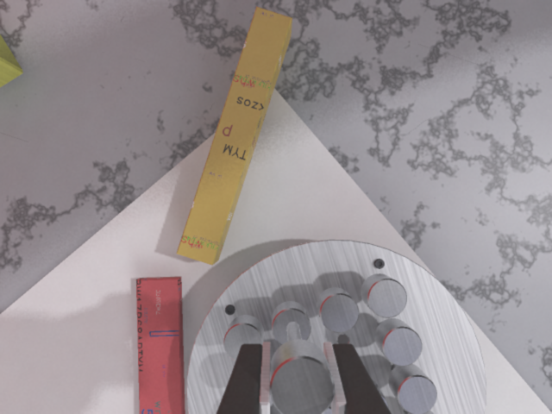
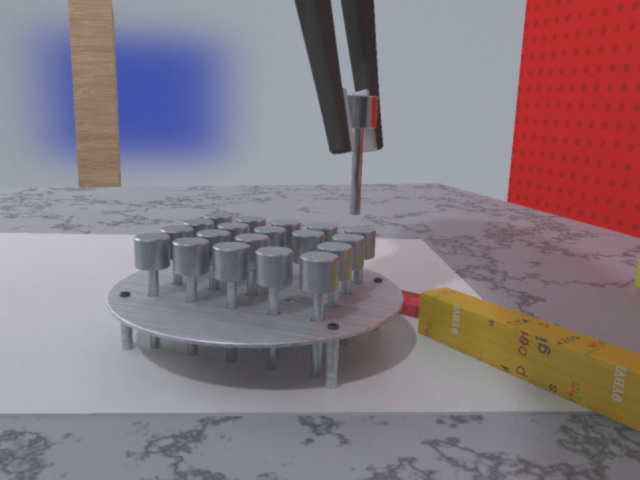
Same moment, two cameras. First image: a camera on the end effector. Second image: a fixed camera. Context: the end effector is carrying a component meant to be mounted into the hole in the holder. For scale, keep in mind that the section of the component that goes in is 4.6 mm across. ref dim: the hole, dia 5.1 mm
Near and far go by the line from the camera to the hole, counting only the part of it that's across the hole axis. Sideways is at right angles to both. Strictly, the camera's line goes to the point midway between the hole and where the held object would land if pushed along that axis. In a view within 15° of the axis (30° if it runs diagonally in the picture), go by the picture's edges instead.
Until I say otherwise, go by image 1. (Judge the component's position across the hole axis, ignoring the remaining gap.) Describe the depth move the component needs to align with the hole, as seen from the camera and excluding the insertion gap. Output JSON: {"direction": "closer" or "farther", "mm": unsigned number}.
{"direction": "farther", "mm": 23.5}

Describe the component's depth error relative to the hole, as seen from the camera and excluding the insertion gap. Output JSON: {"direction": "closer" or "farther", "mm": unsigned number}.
{"direction": "closer", "mm": 23.5}

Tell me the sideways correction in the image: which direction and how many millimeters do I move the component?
Right, 17.2 mm

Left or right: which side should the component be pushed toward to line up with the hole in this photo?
right
